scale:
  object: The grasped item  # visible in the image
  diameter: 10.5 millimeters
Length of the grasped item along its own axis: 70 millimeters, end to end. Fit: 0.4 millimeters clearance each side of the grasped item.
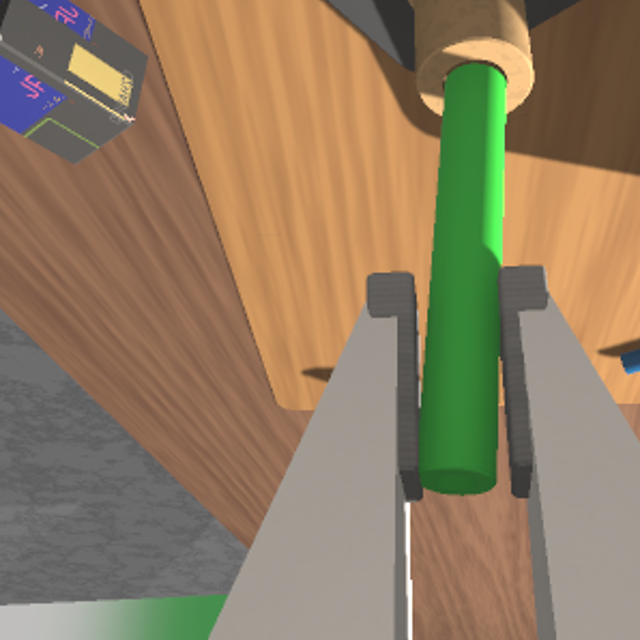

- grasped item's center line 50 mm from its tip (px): (462, 344)

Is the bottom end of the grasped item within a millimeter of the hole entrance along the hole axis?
yes
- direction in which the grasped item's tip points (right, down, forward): [0.08, -0.83, 0.56]
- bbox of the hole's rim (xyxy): [442, 59, 507, 106]
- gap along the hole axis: 0.6 mm
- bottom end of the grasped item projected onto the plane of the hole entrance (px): (475, 83)
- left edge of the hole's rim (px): (442, 86)
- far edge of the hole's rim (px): (476, 105)
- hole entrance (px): (474, 83)
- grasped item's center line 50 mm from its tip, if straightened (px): (495, 344)
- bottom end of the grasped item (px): (475, 86)
